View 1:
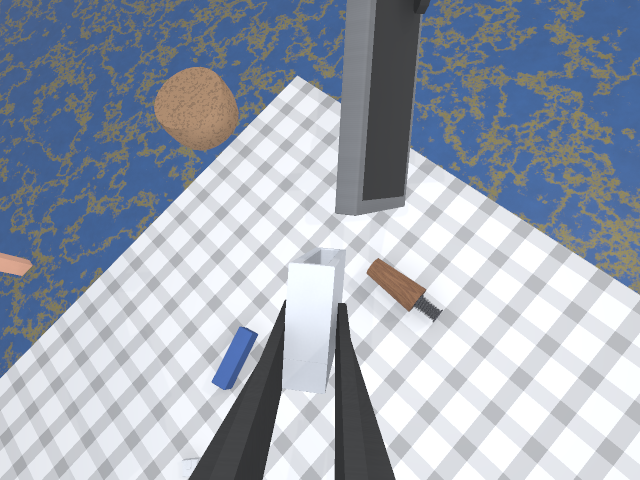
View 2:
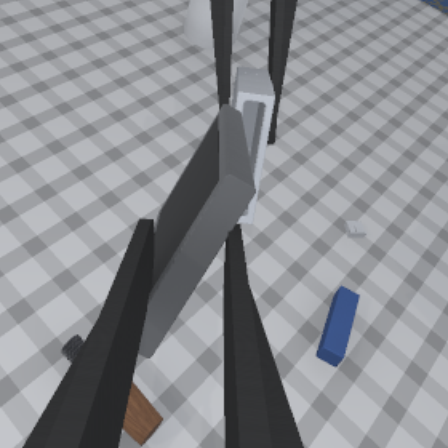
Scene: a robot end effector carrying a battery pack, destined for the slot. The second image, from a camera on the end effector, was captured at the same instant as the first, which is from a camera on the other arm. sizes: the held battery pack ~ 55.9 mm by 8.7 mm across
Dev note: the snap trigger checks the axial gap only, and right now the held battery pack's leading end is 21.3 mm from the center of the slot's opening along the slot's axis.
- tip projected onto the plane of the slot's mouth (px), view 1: (370, 260)
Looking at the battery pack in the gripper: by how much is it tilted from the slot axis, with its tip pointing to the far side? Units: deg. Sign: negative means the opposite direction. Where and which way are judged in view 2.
6.7
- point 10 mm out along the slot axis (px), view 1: (324, 232)
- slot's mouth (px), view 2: (245, 161)
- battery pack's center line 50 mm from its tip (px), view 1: (384, 80)
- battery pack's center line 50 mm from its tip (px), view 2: (193, 211)
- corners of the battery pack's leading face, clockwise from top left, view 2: (224, 102), (242, 112), (175, 224), (157, 214)
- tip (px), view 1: (374, 209)
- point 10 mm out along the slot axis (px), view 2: (246, 170)
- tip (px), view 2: (199, 164)
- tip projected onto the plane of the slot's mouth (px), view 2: (201, 145)
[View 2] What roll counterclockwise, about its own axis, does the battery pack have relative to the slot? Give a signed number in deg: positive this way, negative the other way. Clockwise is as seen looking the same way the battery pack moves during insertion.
-22.4
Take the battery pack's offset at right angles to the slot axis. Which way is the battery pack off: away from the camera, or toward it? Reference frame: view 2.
toward
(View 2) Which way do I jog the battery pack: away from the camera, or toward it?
away
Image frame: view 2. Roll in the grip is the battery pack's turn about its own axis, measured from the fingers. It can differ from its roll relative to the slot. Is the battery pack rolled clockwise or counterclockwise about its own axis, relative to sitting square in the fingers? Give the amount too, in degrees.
clockwise, 27.3°
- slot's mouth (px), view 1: (323, 254)
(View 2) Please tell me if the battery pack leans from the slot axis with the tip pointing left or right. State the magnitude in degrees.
left, 1.2°
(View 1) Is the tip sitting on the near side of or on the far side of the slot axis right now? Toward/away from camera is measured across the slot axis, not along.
near side
